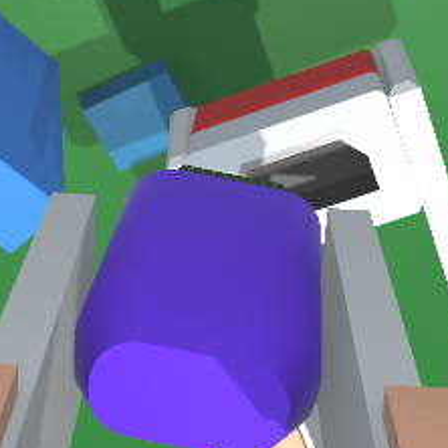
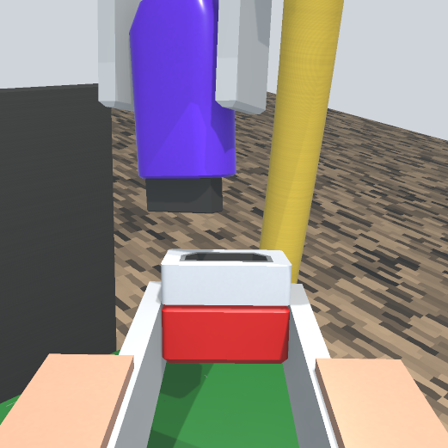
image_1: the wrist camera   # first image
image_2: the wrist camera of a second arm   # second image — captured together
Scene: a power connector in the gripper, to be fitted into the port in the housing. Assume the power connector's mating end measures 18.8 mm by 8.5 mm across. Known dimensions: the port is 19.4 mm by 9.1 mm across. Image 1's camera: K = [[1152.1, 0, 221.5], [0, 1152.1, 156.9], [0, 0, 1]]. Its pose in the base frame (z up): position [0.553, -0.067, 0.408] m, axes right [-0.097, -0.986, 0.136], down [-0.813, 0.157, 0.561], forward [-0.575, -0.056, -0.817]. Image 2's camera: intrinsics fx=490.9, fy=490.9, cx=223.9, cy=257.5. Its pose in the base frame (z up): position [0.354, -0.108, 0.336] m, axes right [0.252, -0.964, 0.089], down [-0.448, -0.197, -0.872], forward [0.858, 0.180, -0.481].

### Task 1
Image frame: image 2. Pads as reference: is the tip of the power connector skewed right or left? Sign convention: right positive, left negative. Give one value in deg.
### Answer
4
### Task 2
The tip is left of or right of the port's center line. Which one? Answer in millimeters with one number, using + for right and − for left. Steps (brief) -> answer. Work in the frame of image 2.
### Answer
Tip at [188, 210], port at [226, 256]
Gap along the axis ≈ 10.5 mm
Pushed straight in, it lands at [188, 252]
Its miss has a component of 37.6 px left
Scale that way ≈ 4.07 px/mm
Offset = 37.6 / 4.07 = 9.2 mm
Final answer: -9.2
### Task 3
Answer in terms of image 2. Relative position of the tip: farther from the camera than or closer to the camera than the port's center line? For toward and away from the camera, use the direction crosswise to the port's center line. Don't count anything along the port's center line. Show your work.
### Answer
Image 2: tip at [188, 210], port at [226, 256]
Image 1: tip at [227, 202], port at [304, 183]
Let g be the gap along the axis, d the offset away from image 2's camera, and s the offset to the right in image 2
s ≈ -9.2 mm
In image 2 it looks 11.2 mm out along the axis: 0.98 g + 0.2 d + 0.01 s = 11.2
In image 1 it looks 1.8 mm out along the axis: 0.36 g - 0.89 d - 0.27 s = 1.8
Solving: g = 10.5 mm, d = 5.0 mm
Final answer: Farther
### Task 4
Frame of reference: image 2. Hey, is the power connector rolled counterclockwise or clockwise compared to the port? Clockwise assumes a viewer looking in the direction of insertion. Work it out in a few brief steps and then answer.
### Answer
Across its tip, its midline runs from [157, 209] to [221, 211]
Matched to the port, that would run from [150, 212] to [226, 209]
So it's rolled about 31° clockwise
Final answer: Clockwise
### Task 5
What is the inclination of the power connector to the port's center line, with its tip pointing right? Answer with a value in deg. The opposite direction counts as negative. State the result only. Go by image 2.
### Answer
3
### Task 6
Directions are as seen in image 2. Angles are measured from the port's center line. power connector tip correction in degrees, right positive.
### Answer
-3
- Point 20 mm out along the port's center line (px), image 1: [308, 241]
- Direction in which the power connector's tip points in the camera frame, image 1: [0.08, -0.35, 0.93]
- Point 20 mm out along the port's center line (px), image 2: [227, 172]
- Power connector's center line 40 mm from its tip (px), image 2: [180, 37]
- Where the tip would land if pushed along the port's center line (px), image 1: [230, 174]
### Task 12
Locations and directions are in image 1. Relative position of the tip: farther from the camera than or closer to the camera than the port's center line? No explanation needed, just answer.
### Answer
Closer
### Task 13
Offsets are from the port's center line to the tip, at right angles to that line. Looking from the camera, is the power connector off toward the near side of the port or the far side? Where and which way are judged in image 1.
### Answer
Near side
